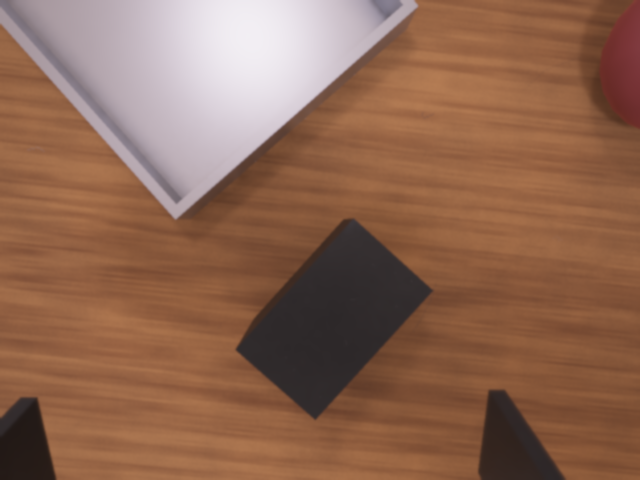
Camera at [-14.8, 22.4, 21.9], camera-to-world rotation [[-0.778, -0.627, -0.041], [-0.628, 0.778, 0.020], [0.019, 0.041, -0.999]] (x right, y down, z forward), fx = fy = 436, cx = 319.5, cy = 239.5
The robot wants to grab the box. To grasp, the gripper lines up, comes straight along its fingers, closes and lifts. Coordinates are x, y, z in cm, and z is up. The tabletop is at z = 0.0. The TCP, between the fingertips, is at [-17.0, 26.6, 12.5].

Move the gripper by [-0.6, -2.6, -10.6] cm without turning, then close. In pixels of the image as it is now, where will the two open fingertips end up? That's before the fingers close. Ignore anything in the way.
[233, 288] and [437, 286]

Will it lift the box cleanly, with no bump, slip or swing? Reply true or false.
true

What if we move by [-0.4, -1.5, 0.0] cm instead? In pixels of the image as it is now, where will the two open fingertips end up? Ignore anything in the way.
[109, 396] and [541, 389]

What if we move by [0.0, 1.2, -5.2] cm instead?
[120, 389] and [399, 384]

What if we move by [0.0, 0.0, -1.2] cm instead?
[79, 413] and [462, 406]
